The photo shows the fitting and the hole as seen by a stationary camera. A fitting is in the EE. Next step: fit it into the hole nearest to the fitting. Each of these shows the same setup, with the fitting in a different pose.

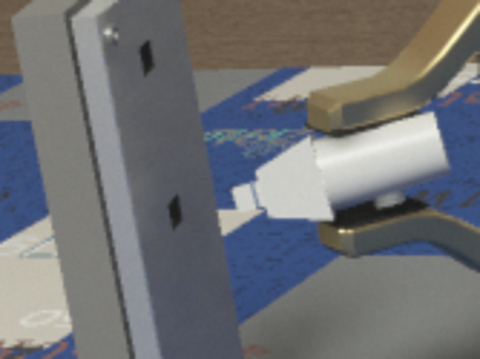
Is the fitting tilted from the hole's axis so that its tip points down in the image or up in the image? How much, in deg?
10° down
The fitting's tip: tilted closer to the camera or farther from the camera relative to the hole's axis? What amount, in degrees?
11° closer
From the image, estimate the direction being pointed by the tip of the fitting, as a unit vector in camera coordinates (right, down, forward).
[-0.96, 0.27, -0.08]

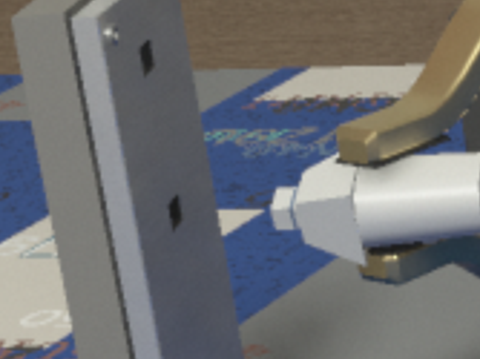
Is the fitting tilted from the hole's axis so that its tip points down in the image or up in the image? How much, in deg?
1° up
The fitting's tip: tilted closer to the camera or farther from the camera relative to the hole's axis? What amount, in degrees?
0°
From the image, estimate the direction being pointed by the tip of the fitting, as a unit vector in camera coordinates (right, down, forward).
[-0.99, 0.08, 0.10]

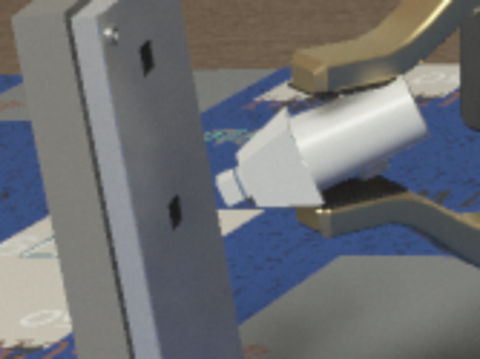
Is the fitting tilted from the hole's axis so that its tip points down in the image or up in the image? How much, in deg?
18° down
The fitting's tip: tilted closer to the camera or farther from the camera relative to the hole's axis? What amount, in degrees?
10° closer
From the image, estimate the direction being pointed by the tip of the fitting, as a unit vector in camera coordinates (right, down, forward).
[-0.91, 0.41, -0.06]

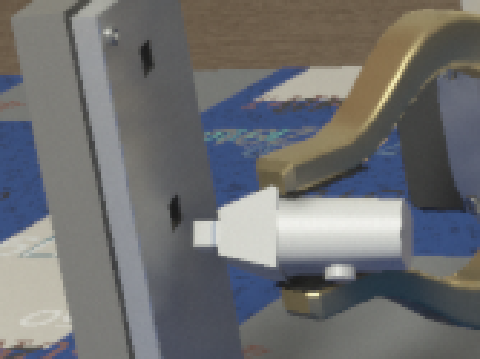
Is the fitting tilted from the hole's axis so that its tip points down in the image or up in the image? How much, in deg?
5° up
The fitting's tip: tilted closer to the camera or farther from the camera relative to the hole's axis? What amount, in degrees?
4° closer
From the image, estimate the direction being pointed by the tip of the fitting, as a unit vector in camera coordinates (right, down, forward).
[-1.00, 0.01, 0.04]

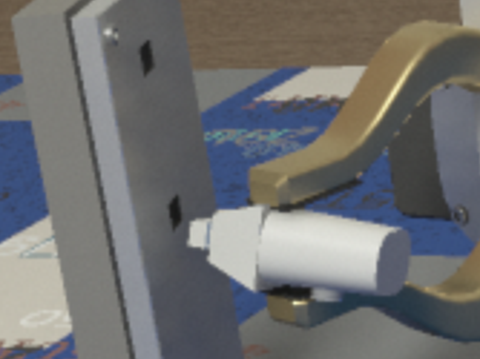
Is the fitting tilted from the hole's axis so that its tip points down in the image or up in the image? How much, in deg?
13° up
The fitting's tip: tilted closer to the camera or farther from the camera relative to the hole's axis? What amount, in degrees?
10° farther
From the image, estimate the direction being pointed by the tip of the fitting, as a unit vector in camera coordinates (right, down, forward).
[-0.95, -0.14, 0.27]

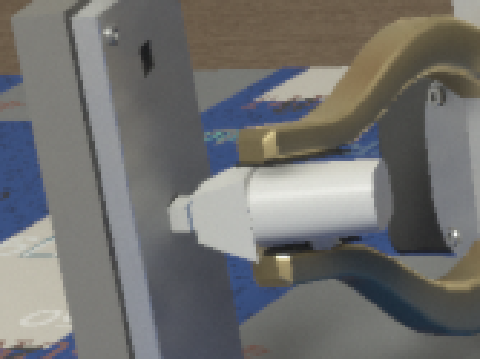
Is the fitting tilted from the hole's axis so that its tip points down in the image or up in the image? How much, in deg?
0°
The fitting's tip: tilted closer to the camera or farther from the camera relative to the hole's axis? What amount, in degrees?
0°
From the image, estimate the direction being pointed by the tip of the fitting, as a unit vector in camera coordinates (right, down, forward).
[-0.99, 0.09, 0.10]
